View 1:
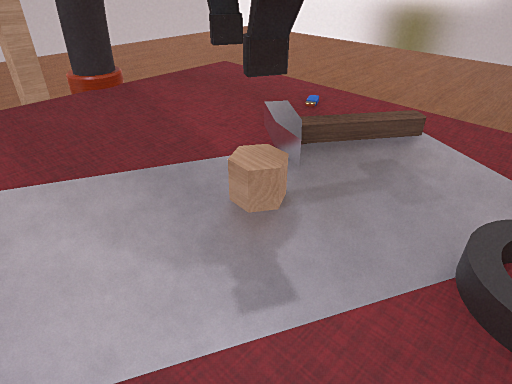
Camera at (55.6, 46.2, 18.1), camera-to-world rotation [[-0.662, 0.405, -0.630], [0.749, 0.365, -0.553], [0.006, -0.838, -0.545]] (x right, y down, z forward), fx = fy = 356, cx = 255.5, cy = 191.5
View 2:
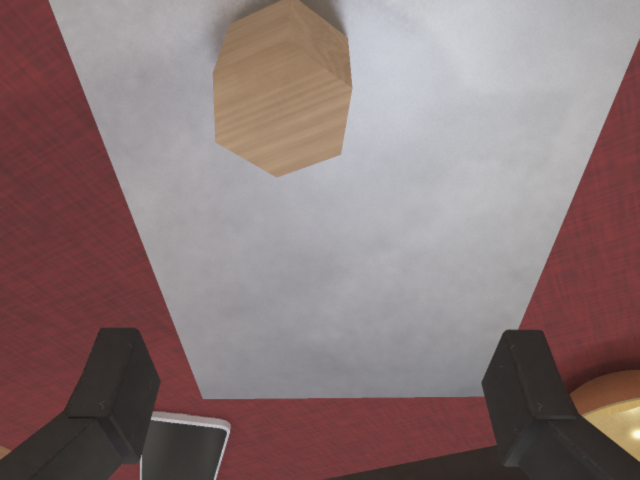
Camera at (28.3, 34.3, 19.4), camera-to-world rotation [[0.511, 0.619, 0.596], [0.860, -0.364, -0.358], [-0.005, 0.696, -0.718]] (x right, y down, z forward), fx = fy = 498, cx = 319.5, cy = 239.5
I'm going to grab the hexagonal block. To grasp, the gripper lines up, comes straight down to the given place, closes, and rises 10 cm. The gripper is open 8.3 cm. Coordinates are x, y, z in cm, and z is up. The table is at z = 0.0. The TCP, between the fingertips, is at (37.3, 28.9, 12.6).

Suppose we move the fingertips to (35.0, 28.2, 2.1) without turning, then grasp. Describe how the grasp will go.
It's held firmly, and lifts cleanly.
